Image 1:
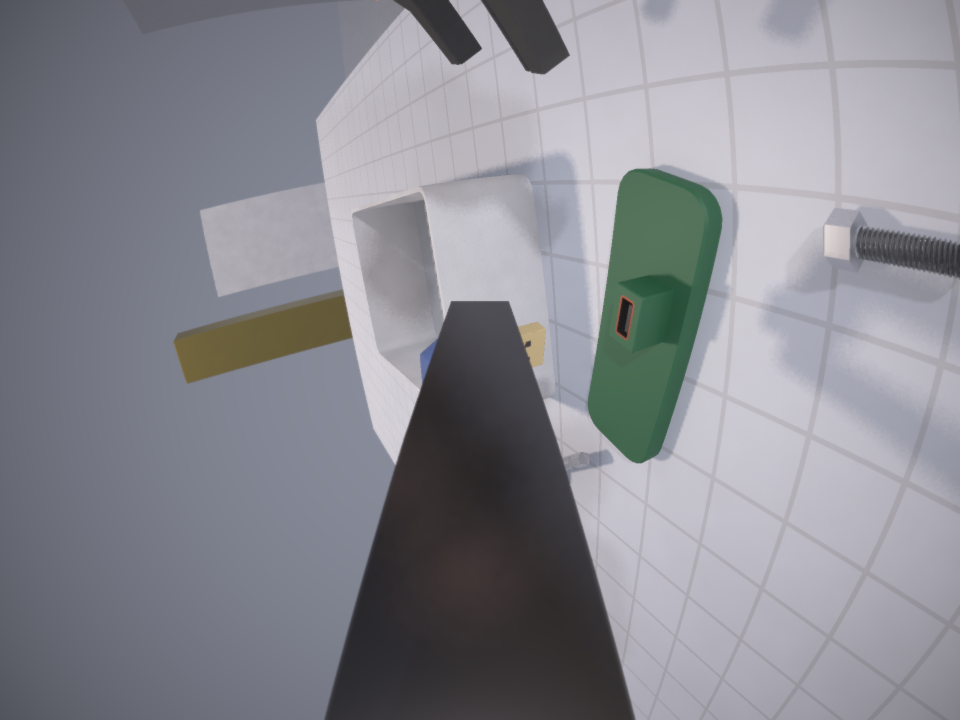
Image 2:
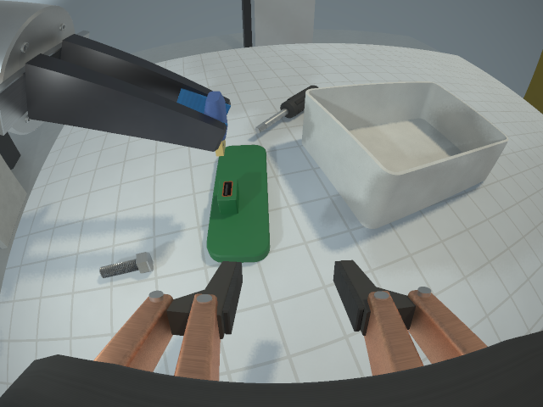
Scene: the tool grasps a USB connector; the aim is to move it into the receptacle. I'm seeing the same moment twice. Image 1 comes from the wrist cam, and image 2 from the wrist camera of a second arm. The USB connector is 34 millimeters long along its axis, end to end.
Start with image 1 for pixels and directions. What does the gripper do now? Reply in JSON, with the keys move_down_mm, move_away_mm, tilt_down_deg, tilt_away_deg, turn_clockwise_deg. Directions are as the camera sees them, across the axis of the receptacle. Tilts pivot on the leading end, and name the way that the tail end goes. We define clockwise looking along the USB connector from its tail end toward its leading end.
{"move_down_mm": -0.1, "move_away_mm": 0.0, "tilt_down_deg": 0, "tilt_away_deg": 0, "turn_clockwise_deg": 0}
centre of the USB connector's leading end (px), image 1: (540, 343)
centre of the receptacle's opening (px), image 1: (624, 318)
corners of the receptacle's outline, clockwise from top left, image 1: (622, 296), (633, 303), (626, 338), (616, 331)
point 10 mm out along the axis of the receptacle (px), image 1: (600, 325)
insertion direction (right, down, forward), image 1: [0.89, -0.26, 0.37]
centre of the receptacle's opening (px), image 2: (227, 188)
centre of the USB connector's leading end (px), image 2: (221, 150)
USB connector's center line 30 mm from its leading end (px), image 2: (214, 103)
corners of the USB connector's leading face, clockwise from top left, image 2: (218, 144), (225, 143), (224, 156), (216, 156)
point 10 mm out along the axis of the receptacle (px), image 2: (225, 177)
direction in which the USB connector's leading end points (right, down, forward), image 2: [0.00, 0.66, 0.75]
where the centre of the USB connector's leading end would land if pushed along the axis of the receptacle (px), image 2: (227, 188)
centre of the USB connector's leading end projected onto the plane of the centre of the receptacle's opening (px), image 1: (624, 318)

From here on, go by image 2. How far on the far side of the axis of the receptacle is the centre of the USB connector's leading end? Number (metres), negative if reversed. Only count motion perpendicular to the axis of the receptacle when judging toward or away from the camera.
0.0001
